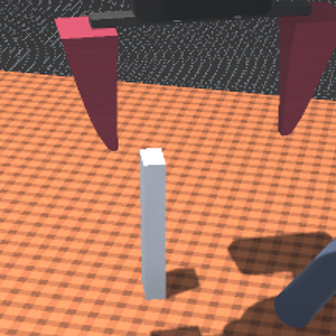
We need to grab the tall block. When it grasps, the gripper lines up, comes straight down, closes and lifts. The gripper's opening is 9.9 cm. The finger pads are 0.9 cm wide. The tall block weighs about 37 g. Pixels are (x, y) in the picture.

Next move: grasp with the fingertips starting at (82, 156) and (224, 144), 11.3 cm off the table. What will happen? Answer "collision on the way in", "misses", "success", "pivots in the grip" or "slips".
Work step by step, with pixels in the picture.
Way in: clear.
Between the pads: nothing. They close 0.4 cm short of it.
Answer: misses
